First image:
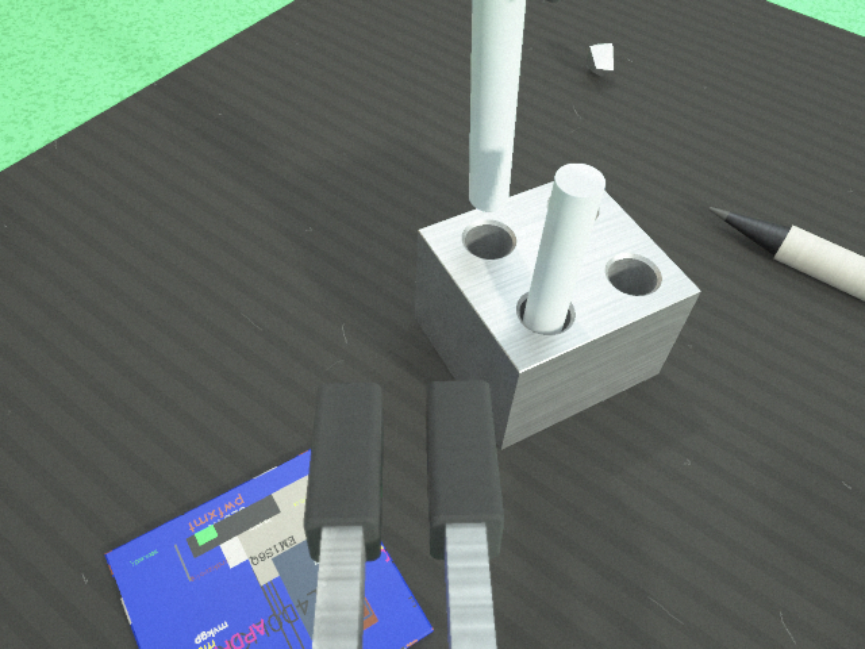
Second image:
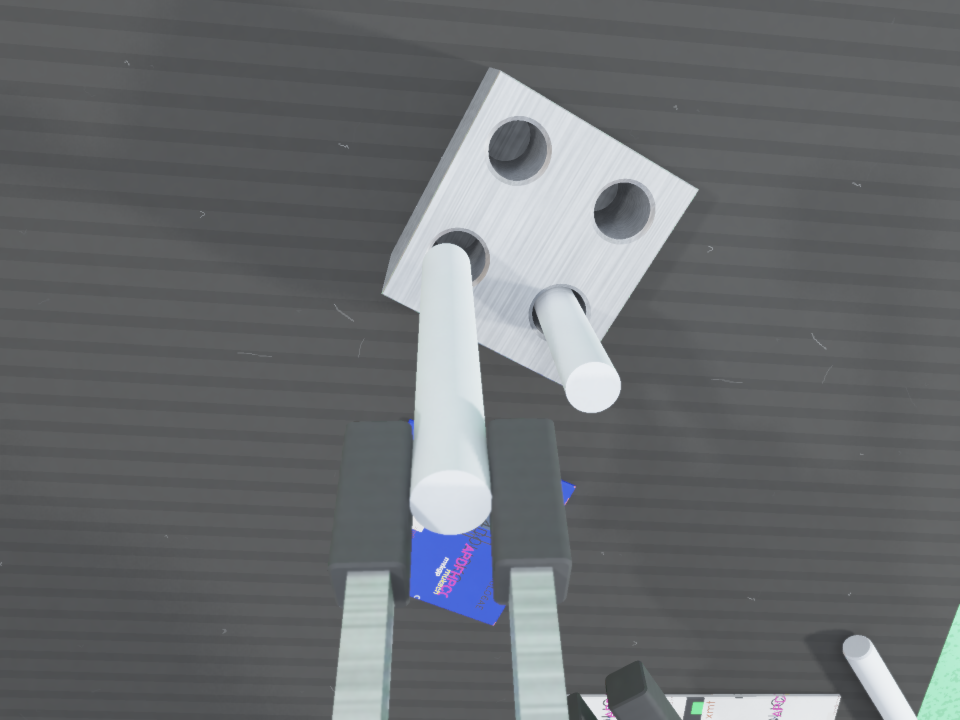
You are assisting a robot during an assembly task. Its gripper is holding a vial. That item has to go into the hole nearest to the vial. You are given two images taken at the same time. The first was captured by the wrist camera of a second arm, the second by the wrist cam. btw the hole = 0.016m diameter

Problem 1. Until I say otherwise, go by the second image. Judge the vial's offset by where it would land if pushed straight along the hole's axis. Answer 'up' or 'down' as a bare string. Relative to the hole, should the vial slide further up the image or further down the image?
down

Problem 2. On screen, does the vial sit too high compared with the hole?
Yes

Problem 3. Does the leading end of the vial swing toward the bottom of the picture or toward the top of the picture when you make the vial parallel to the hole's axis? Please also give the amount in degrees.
7° down

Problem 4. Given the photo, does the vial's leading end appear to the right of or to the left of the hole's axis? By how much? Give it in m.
0.003 m left
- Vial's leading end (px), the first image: (488, 198)
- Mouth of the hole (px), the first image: (489, 239)
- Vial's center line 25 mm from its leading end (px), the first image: (491, 141)
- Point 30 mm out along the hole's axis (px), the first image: (499, 169)
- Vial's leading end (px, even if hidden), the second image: (446, 264)
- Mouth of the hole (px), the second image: (457, 259)
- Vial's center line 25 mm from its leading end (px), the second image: (447, 305)
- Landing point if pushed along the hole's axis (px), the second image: (445, 251)
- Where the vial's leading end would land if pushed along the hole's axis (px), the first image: (484, 230)

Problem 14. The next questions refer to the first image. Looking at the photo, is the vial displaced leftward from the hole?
Yes

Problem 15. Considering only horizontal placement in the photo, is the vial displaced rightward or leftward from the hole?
It's displaced leftward.
